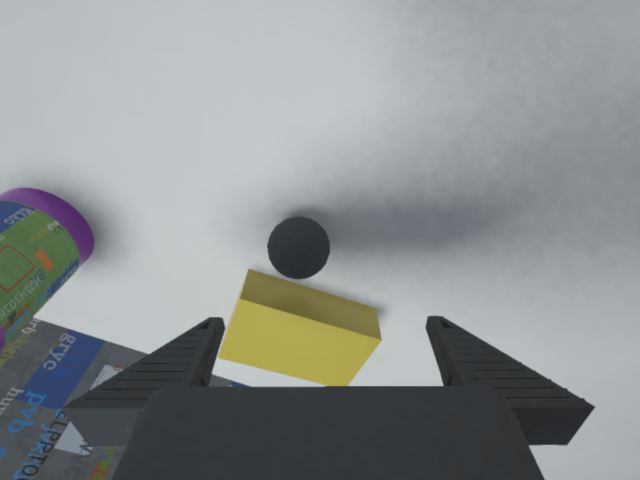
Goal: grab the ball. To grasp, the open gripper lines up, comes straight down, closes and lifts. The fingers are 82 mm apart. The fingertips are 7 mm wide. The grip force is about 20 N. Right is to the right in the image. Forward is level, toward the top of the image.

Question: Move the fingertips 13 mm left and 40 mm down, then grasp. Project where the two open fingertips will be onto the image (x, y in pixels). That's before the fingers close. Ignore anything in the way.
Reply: (217, 262) and (379, 261)

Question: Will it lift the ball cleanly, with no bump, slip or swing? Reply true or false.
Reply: false
